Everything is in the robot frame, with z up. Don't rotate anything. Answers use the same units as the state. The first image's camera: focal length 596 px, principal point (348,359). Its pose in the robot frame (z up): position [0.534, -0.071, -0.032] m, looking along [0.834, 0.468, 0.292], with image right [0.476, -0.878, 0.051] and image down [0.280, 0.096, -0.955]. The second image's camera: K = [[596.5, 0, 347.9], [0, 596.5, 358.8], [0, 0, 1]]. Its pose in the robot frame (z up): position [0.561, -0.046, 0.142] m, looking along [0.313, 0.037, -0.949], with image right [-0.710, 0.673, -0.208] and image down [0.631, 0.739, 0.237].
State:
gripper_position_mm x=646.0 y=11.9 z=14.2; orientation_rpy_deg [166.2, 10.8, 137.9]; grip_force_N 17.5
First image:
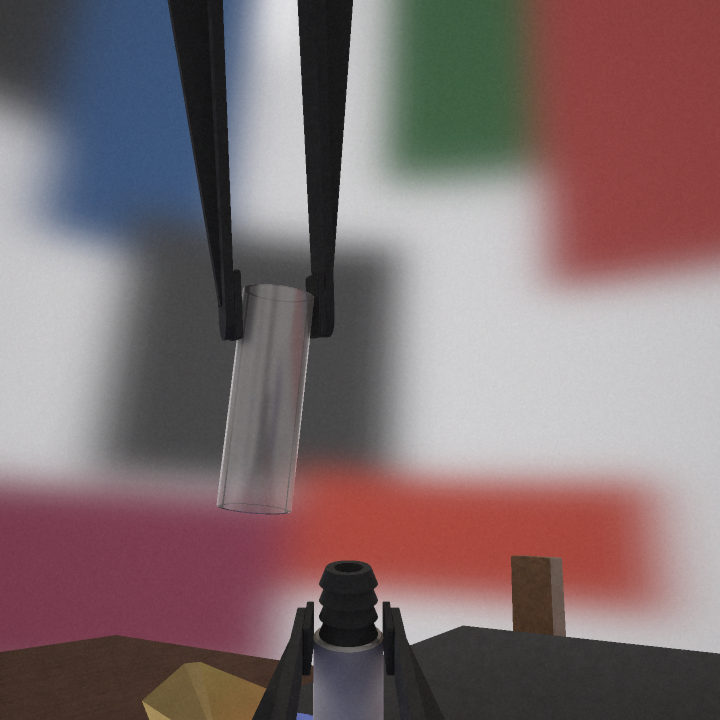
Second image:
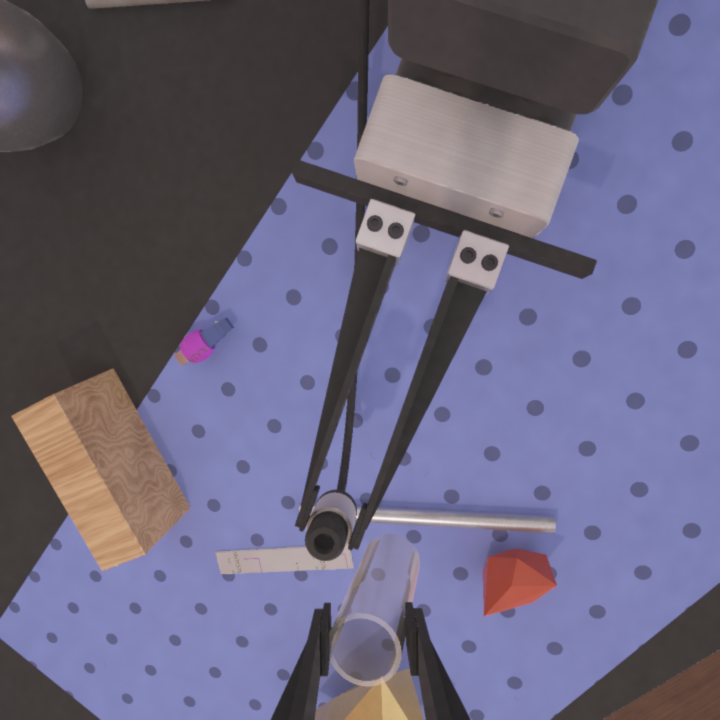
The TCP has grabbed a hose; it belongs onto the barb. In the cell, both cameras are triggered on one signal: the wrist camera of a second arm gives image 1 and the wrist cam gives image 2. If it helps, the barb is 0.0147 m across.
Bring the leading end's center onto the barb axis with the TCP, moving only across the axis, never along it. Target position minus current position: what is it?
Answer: x=17.7 y=-15.6 z=3.4
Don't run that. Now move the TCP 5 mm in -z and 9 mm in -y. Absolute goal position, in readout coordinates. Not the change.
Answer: x=646.0 y=2.9 z=9.2
